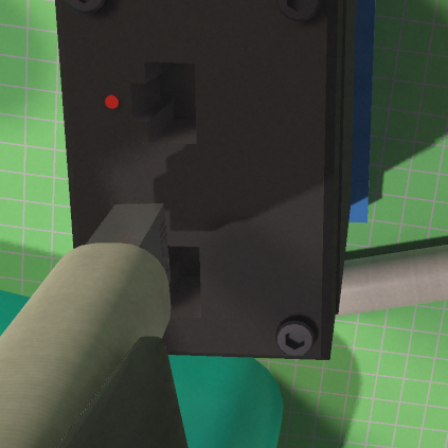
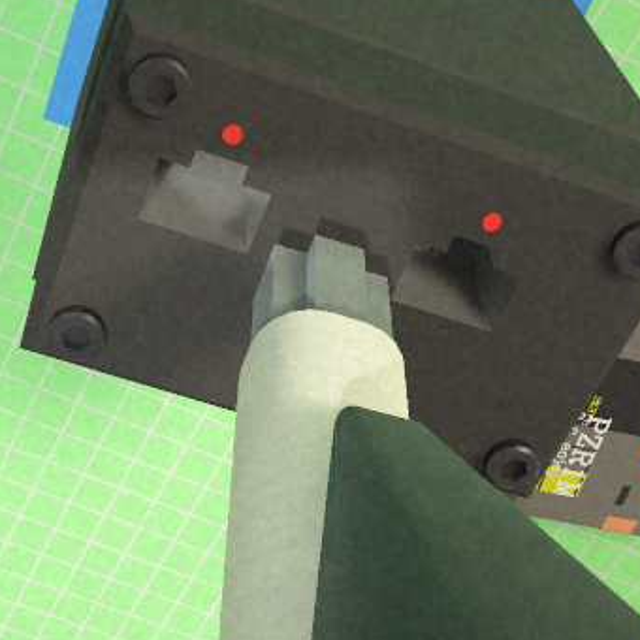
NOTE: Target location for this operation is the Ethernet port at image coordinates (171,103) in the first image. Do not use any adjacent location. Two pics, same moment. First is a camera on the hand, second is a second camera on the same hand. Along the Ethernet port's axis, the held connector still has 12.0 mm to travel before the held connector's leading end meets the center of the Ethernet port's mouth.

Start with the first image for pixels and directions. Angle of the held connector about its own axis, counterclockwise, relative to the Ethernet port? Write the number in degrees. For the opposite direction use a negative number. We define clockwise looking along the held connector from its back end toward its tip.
+2.2
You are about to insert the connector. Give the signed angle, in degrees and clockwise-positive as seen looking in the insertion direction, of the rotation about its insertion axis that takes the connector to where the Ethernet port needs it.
+2.2°
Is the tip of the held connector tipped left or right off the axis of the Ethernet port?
left
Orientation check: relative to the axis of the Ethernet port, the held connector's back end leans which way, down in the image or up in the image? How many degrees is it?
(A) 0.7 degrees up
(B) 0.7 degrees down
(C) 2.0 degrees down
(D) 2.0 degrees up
C
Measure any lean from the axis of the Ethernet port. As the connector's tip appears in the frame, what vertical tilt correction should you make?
Tip tilted down
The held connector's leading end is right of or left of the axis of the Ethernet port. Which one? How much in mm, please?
2 mm left
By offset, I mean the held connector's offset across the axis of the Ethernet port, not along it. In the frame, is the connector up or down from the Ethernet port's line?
It's down from the line in the frame.
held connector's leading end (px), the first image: [144, 241]
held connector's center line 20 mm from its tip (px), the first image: [101, 315]
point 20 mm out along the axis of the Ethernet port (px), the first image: [128, 138]
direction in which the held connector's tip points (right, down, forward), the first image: [-0.05, -0.30, 0.95]
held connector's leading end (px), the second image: [320, 287]
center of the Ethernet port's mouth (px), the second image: [455, 288]
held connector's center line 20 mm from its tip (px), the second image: [321, 407]
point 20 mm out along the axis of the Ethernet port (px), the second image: [484, 390]
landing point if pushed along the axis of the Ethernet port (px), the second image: [313, 231]
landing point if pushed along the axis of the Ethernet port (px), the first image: [167, 211]
